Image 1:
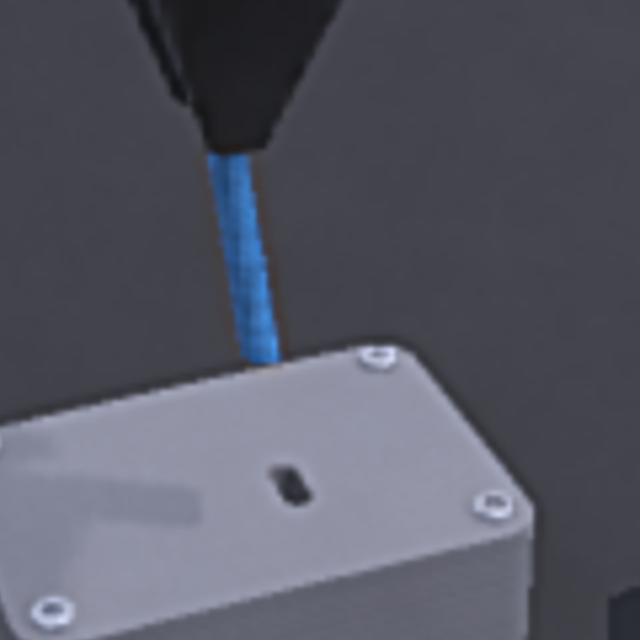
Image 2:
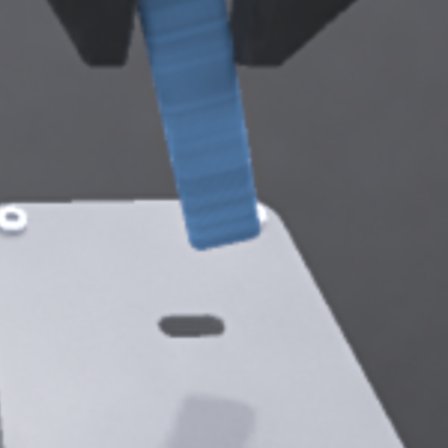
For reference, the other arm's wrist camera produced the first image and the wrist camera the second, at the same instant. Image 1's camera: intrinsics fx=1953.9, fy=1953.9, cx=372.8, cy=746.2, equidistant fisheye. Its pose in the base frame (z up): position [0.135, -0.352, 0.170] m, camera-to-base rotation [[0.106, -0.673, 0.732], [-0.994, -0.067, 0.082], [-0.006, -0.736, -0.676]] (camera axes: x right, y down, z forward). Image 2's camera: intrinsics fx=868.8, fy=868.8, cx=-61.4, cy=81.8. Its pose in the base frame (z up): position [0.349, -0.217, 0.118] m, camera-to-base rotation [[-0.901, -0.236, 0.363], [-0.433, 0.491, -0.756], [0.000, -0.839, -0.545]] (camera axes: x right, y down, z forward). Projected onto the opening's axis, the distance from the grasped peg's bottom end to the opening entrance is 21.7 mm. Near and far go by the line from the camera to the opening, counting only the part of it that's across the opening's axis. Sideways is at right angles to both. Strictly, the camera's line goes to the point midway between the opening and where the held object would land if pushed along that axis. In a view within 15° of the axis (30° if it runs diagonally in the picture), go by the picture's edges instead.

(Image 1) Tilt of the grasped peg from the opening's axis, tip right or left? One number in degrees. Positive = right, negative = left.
7

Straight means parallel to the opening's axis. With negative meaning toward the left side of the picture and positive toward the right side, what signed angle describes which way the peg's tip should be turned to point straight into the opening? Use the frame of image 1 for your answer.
-7°

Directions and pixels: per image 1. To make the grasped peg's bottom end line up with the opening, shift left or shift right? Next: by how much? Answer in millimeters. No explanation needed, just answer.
right, 3.4 mm

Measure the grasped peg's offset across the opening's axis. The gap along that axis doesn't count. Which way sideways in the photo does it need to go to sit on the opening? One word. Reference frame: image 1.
right

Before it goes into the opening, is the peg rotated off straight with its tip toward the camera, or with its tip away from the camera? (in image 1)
It's rotated with its tip toward the camera.

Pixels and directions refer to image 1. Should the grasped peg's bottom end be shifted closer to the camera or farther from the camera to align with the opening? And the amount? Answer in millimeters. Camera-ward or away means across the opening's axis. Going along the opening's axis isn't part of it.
farther, 1.1 mm

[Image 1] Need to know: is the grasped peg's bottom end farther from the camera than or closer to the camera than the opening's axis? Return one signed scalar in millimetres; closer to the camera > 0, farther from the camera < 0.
1.1
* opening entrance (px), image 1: [290, 484]
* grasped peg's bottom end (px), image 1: [259, 355]
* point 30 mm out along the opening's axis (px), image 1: [283, 295]
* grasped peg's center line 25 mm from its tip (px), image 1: [229, 170]
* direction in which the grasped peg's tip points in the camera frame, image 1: [0.14, 0.89, 0.44]
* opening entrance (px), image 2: [191, 325]
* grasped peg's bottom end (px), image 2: [224, 235]
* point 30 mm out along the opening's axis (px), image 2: [227, 170]
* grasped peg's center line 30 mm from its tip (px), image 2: [191, 59]
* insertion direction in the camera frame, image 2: [0.00, 0.84, 0.54]
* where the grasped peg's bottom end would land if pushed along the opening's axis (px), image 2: [198, 343]
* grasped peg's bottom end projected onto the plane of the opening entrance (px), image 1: [266, 490]

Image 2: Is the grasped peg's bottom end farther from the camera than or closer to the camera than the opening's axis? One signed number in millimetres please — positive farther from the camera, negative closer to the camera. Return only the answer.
-3.2

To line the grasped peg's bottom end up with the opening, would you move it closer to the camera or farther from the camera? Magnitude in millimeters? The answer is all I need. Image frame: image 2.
farther, 3.2 mm
